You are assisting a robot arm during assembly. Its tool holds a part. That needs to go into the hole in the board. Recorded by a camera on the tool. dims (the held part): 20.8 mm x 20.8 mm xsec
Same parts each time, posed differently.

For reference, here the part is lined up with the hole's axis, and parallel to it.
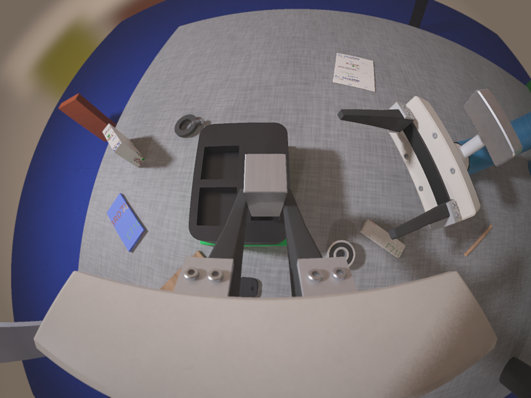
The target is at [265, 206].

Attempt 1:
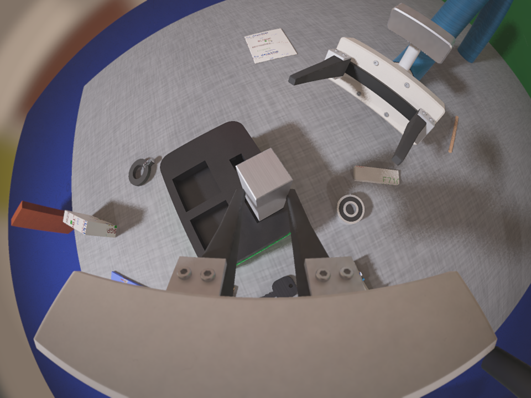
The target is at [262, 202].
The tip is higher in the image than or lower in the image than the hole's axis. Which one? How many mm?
0.4 mm lower
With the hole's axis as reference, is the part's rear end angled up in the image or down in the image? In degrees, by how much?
0.1° down
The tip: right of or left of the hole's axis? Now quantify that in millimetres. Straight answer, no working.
1.2 mm right
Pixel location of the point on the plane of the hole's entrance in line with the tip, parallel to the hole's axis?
[264, 203]

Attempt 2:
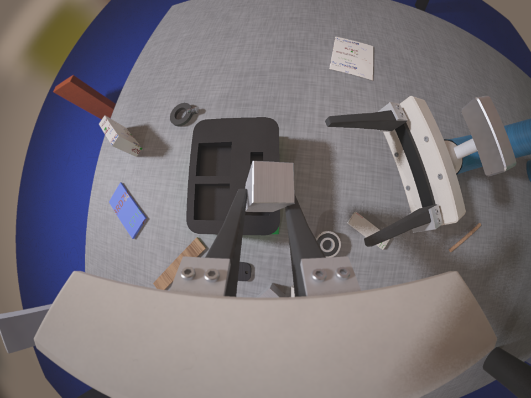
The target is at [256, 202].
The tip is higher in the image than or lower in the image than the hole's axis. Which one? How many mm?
0.3 mm higher
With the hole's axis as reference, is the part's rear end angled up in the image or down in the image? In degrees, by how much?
0.5° up
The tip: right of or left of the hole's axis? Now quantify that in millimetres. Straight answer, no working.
3.0 mm right
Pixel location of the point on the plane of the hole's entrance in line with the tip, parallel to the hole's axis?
[259, 201]

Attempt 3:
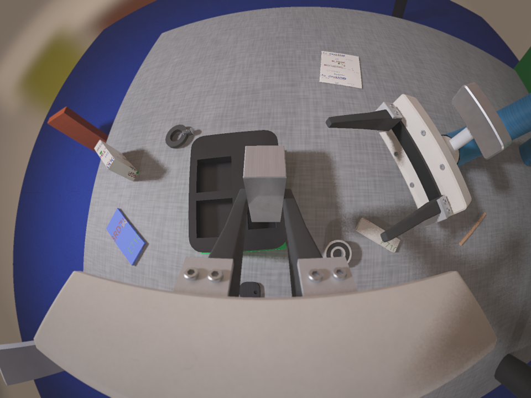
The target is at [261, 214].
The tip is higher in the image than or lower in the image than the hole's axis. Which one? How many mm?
0.8 mm higher
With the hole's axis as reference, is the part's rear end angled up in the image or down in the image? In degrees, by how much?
12.6° up
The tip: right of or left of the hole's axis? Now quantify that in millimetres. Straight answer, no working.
3.7 mm right
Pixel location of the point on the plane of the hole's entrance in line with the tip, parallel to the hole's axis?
[265, 213]

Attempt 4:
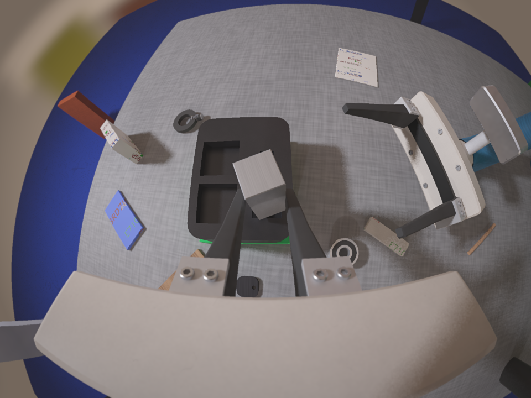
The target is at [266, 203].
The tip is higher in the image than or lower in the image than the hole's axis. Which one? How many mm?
0.6 mm lower
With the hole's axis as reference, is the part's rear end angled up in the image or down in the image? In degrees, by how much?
0.4° up
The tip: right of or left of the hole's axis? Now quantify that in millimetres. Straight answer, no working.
0.6 mm right
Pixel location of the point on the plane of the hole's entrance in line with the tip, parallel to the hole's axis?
[267, 203]

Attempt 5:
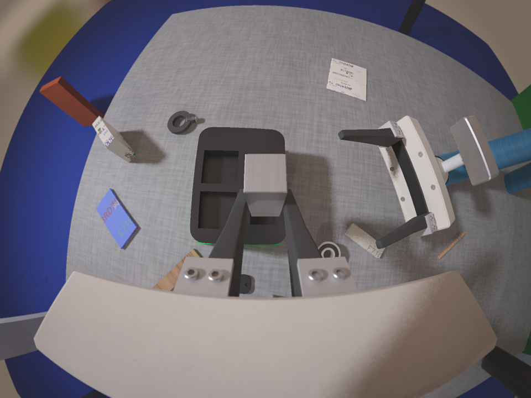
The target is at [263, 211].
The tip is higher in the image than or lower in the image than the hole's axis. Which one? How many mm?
2.5 mm higher
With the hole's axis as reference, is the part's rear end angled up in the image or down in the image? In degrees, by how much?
3.2° up
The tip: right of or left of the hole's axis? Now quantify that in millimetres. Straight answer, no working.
1.2 mm left
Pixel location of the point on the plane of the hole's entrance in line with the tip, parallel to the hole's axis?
[262, 208]

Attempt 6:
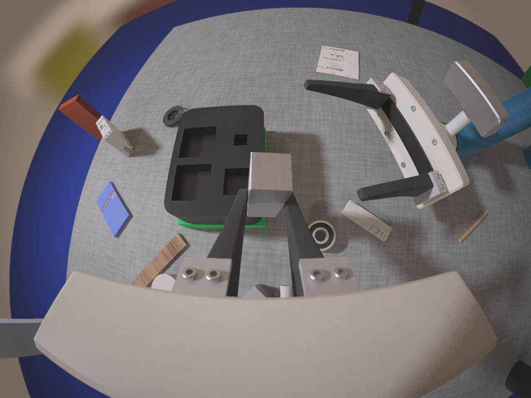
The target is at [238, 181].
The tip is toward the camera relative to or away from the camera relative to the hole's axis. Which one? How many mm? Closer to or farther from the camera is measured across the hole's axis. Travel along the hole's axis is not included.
23.7 mm toward
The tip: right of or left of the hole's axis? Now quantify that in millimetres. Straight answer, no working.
13.8 mm right
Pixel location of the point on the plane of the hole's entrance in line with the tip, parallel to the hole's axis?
[261, 204]

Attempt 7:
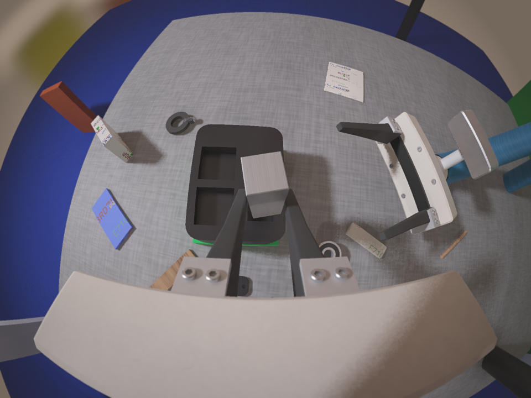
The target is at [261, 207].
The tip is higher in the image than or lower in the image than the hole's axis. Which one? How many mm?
0.7 mm lower
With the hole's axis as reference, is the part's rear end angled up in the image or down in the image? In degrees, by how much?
0.2° up
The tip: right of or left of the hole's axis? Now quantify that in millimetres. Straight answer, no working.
0.4 mm right
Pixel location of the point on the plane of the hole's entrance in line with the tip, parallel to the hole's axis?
[261, 208]
